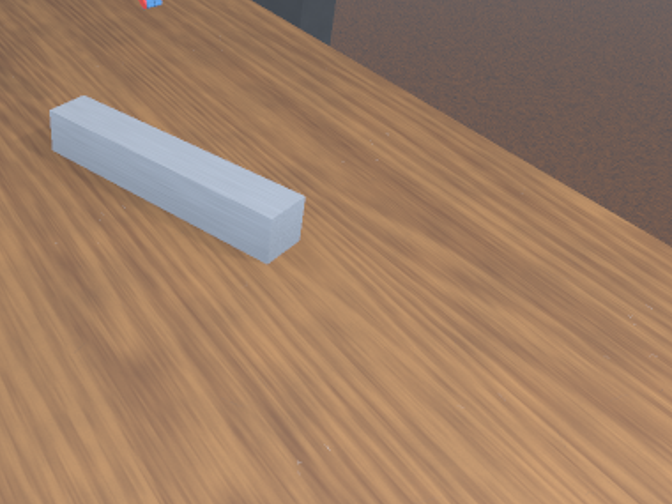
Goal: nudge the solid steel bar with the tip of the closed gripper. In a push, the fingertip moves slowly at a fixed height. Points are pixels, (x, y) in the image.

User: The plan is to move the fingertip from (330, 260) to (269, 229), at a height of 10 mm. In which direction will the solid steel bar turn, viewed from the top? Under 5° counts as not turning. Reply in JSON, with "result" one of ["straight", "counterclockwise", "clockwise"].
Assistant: {"result": "straight"}
